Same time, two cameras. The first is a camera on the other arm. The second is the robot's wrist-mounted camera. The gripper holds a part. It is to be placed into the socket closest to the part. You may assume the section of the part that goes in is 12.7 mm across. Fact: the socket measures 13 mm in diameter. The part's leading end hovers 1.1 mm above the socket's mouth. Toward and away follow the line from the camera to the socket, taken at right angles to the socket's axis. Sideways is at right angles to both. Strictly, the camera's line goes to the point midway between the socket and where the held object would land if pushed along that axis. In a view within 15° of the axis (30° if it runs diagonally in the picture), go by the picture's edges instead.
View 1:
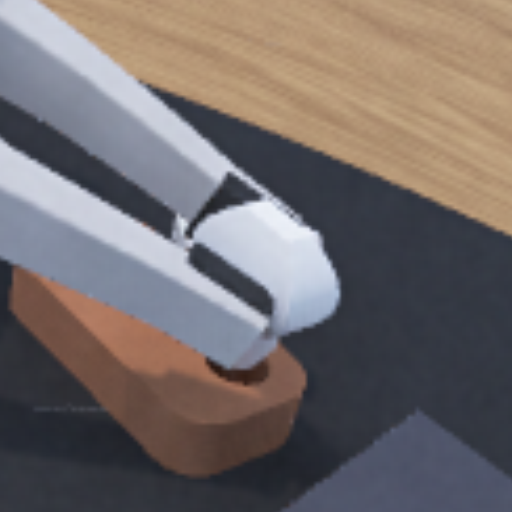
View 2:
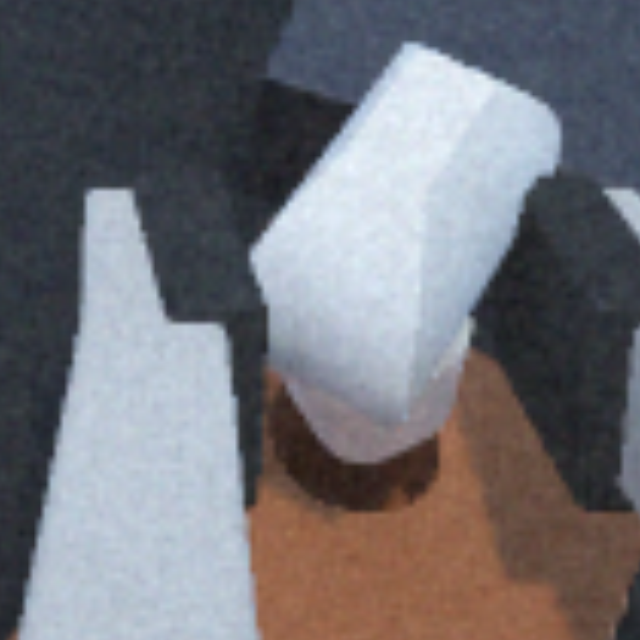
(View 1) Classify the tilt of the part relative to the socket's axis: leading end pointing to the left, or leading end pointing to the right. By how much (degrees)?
0.0°
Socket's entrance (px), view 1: [237, 362]
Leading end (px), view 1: [238, 358]
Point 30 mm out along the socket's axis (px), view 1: [272, 239]
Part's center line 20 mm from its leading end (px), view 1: [261, 278]
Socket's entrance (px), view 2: [353, 435]
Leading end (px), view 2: [356, 426]
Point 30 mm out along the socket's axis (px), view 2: [411, 163]
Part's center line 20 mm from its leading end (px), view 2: [393, 250]
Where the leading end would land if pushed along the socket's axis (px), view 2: [354, 435]
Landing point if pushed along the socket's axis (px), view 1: [237, 362]

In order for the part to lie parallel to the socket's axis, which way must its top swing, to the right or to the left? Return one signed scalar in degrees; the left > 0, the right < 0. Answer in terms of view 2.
0.0
